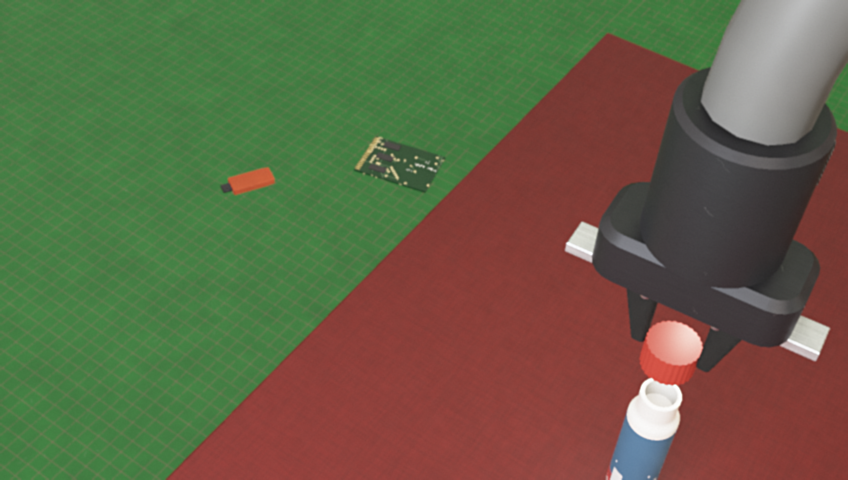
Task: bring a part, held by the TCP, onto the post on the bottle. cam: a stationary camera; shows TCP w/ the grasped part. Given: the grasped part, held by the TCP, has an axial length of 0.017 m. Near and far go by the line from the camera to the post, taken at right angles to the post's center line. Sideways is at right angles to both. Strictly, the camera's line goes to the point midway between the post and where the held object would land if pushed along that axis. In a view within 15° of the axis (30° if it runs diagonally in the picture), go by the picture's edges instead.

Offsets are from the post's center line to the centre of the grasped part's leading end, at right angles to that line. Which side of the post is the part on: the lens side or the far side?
the lens side

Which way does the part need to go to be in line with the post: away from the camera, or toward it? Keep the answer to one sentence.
It needs to go away from the camera.

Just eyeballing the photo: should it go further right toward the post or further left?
It should go further right.

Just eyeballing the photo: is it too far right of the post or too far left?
It's too far left.
